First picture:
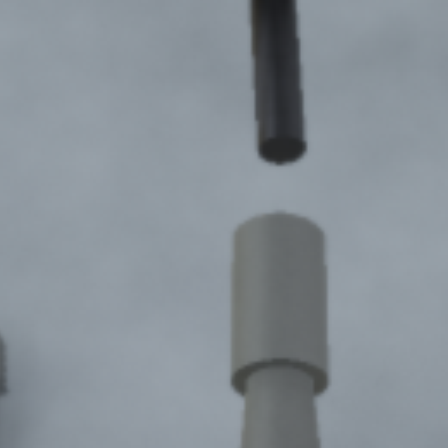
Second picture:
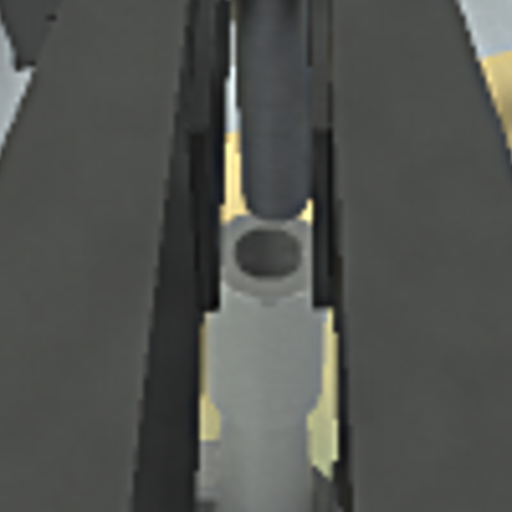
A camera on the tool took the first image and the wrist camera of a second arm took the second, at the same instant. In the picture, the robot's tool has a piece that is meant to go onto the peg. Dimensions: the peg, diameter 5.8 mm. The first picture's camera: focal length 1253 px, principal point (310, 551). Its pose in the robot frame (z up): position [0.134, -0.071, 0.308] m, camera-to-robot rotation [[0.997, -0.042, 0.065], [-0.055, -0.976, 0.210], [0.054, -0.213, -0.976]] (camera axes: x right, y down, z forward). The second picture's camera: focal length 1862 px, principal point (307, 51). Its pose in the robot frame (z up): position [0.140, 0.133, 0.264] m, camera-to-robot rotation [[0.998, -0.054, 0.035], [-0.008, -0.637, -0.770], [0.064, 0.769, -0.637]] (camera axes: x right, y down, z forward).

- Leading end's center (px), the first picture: (278, 238)
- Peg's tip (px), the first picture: (281, 150)
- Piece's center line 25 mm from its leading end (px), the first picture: (280, 433)
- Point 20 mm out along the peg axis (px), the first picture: (291, 304)
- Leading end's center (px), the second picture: (268, 253)
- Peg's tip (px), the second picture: (276, 195)
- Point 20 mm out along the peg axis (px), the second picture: (281, 334)
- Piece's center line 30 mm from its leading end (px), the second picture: (263, 453)
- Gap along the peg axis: 10.4 mm
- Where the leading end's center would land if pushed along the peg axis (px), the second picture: (265, 177)
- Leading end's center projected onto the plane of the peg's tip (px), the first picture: (274, 160)

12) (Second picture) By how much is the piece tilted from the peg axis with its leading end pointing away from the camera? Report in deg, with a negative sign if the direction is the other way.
+3.6

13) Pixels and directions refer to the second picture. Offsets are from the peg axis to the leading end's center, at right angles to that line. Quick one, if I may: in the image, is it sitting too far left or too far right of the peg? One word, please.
left

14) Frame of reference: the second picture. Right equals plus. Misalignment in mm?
-0.9 mm

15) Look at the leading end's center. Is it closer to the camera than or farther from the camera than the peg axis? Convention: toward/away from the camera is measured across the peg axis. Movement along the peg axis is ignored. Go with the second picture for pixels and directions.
Farther

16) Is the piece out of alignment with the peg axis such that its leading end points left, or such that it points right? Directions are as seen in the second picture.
Right

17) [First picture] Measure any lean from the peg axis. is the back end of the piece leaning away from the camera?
no

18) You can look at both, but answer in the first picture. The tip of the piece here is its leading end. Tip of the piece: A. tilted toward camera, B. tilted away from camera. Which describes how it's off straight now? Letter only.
B

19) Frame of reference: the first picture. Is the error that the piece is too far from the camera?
Yes

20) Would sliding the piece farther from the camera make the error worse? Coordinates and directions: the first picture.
Yes
